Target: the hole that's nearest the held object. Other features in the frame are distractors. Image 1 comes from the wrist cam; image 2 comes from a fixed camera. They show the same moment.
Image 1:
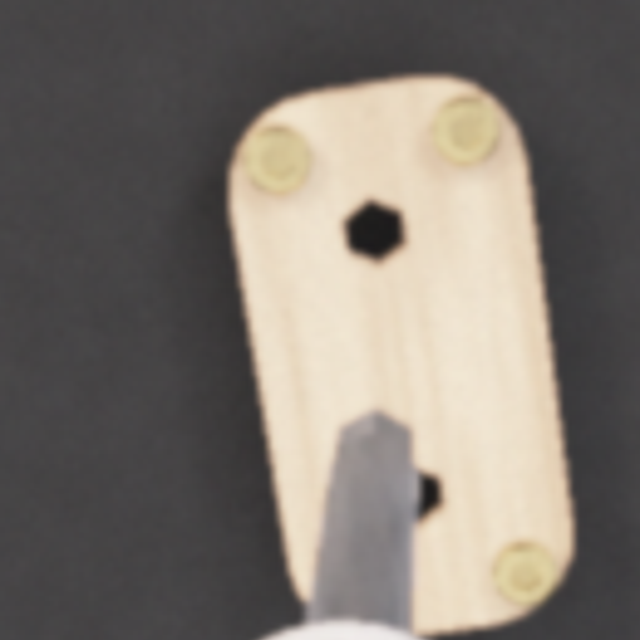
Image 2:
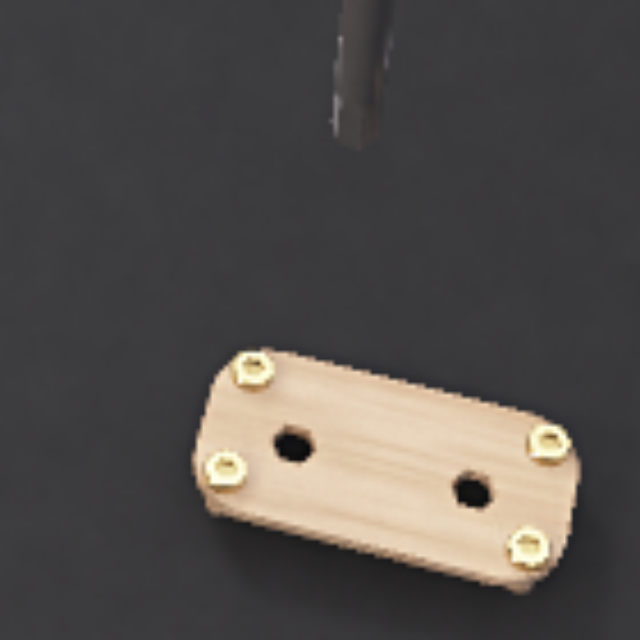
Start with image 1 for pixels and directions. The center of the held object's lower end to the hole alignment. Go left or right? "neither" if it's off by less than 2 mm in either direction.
neither
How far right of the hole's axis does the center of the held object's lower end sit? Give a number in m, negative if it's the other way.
-0.0007
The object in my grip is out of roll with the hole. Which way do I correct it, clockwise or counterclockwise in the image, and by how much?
Counterclockwise, by 9°.
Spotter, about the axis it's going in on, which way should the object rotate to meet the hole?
Counterclockwise
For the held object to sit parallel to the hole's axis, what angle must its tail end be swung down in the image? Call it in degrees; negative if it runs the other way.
3
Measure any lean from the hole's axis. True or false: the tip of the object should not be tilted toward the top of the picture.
False
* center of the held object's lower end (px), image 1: [375, 447]
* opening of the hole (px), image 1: [374, 233]
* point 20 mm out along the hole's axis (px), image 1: [376, 275]
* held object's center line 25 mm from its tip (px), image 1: [367, 530]
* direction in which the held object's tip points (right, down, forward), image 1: [0.05, -0.33, 0.94]
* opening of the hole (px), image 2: [293, 444]
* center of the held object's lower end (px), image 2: [354, 132]
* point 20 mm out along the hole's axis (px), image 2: [307, 374]
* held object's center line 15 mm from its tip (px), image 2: [362, 62]
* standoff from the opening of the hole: 0.0810 m
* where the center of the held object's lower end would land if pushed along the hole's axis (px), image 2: [292, 447]
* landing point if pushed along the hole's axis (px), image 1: [367, 234]
